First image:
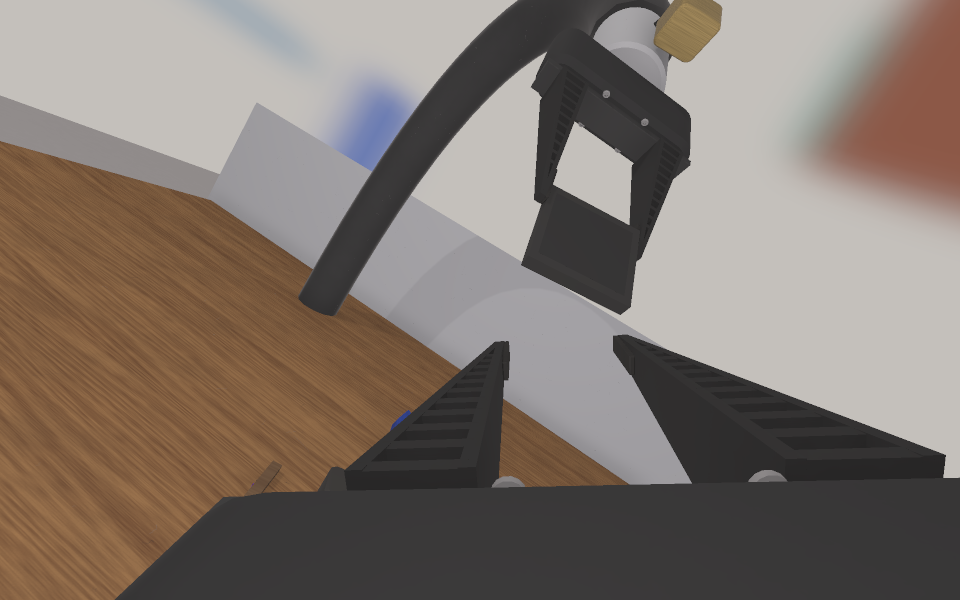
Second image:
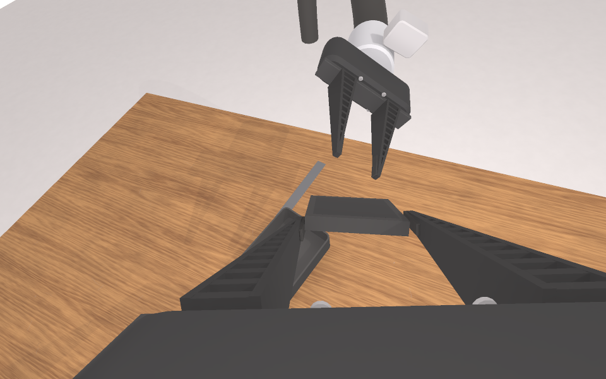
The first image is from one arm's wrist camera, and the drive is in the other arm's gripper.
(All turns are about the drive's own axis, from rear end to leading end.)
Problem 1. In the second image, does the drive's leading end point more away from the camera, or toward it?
Away
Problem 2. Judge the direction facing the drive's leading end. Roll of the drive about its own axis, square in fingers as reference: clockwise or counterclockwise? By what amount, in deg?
Counterclockwise, 6.5 degrees
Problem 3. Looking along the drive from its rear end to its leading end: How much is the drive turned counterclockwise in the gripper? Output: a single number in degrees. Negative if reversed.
-6.5
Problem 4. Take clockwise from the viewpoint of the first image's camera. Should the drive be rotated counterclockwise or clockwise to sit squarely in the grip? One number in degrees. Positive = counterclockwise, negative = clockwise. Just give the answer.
-6.5
